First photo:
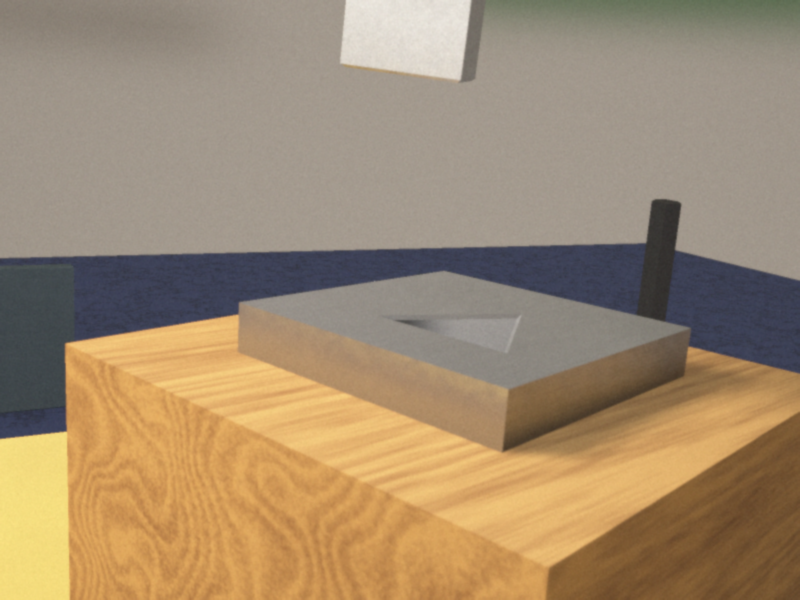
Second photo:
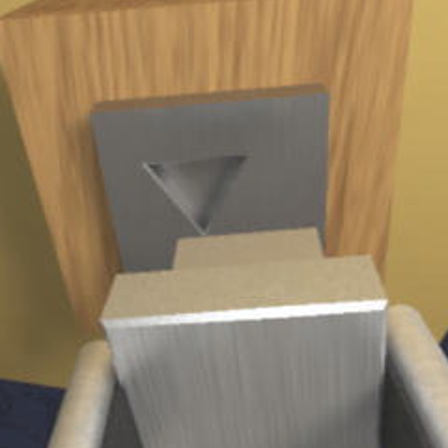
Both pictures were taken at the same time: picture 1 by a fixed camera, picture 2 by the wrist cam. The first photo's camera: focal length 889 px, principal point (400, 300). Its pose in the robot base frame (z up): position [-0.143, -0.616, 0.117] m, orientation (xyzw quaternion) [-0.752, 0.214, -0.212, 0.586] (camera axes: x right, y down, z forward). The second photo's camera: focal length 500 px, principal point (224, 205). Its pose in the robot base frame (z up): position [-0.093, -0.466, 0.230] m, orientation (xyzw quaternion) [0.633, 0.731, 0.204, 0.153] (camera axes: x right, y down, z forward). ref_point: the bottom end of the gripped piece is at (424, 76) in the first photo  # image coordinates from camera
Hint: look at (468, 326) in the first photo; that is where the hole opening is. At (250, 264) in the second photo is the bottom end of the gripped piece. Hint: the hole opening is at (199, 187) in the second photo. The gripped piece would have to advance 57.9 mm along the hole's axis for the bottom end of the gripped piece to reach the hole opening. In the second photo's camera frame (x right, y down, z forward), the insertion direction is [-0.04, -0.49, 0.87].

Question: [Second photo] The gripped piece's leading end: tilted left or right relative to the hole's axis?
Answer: Right
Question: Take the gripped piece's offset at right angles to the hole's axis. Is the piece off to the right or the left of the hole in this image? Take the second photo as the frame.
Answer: The right
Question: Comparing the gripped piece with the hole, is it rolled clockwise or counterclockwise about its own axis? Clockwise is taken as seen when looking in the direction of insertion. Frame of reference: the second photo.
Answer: Counterclockwise
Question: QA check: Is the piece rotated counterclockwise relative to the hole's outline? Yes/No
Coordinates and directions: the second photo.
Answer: Yes
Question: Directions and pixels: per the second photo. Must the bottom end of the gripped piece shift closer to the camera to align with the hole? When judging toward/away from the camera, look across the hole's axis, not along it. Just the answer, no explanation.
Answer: No
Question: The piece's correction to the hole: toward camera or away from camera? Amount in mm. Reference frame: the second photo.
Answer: Away from camera, 6 mm.
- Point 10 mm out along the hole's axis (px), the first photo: (471, 286)
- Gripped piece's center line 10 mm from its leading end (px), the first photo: (430, 32)
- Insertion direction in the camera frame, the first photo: [-0.07, 0.97, 0.22]
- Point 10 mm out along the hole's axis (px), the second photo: (198, 200)
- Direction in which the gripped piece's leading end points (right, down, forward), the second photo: [0.03, -0.49, 0.87]
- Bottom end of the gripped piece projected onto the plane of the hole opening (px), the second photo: (237, 170)
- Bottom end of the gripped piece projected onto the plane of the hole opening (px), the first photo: (407, 316)
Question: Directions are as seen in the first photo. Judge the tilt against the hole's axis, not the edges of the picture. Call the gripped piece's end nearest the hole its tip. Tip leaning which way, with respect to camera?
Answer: Away from the camera.
